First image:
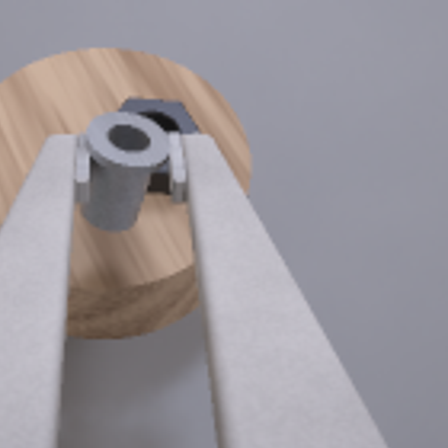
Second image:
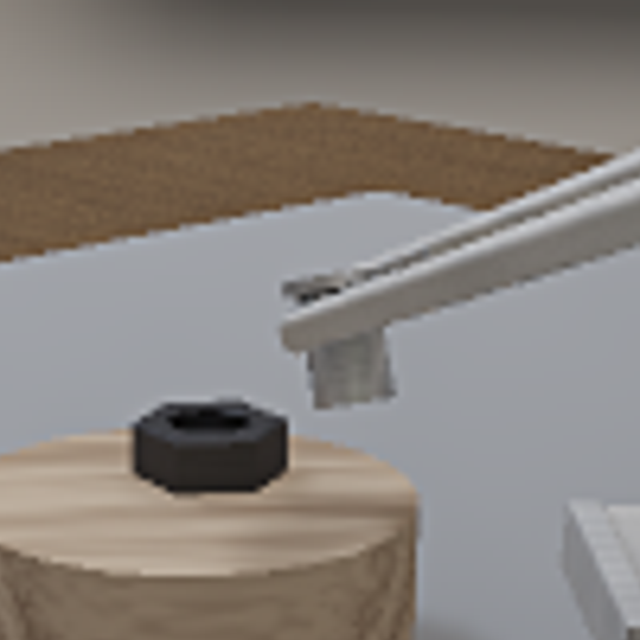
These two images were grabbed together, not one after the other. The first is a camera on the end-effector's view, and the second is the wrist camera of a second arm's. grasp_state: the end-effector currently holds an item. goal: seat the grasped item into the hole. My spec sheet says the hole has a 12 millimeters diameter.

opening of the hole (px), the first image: (151, 133)
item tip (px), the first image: (109, 210)
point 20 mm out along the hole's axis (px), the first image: (154, 71)
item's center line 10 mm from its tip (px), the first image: (119, 171)
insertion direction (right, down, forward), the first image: [0.00, 0.65, 0.76]
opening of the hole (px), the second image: (210, 420)
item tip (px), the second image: (355, 403)
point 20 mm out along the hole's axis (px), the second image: (210, 286)
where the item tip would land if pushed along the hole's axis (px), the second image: (354, 454)
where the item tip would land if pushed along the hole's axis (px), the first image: (109, 230)
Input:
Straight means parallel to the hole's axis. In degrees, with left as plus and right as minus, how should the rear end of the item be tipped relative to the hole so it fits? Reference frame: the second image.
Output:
-10°
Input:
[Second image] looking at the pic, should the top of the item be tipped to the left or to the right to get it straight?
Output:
right
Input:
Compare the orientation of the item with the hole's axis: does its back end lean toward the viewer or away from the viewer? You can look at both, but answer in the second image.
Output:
away
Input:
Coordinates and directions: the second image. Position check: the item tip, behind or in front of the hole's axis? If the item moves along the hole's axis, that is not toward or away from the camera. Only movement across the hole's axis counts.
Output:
in front
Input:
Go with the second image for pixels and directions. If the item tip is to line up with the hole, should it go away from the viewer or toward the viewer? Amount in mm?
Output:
15.5 mm away
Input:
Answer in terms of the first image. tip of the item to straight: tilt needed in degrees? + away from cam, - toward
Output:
+15°
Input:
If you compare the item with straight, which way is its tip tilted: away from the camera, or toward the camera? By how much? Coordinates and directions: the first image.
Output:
Toward the camera, 15 degrees
